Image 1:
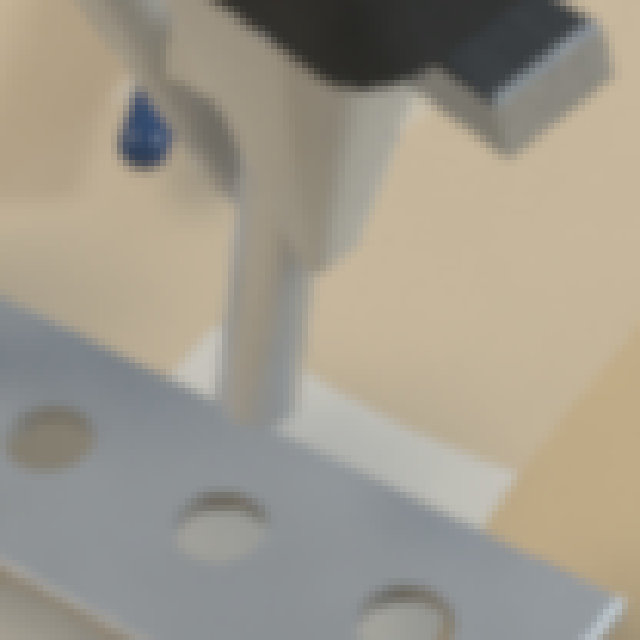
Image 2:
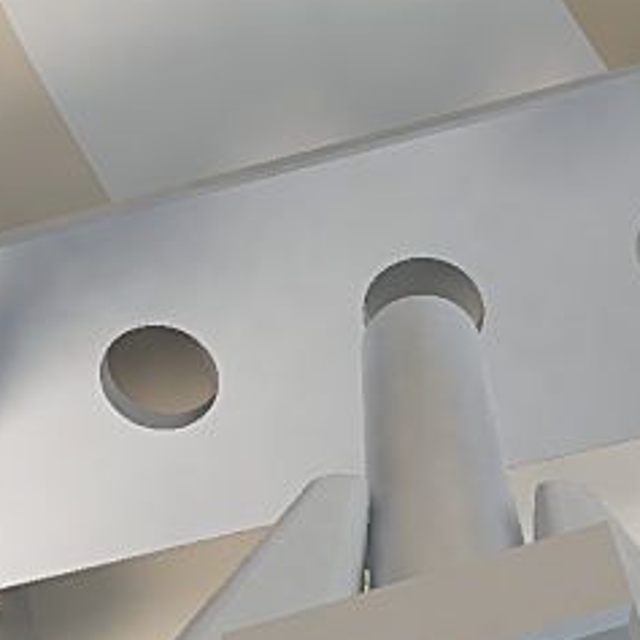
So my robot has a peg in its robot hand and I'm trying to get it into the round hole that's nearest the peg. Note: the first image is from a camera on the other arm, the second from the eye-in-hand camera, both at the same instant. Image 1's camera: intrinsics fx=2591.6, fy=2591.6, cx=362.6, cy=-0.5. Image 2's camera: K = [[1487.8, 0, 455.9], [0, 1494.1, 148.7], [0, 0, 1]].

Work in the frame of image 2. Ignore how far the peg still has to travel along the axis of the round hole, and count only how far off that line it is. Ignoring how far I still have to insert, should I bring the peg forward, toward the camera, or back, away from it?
I should bring it back.

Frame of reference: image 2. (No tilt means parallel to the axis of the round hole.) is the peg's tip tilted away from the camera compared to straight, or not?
yes

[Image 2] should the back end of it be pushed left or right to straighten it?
left

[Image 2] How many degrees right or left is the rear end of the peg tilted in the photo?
4.7° right.
